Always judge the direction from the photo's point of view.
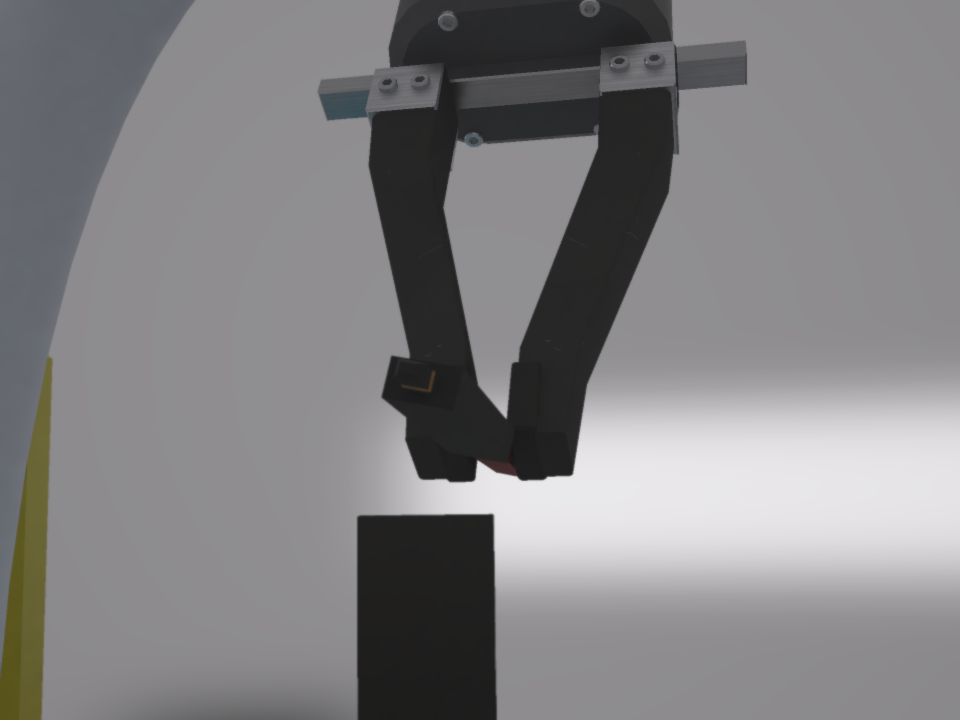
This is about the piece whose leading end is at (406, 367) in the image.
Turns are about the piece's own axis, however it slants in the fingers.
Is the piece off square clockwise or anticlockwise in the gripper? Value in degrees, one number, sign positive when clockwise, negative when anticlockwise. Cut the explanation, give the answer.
12

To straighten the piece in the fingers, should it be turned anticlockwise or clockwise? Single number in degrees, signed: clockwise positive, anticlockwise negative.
-12
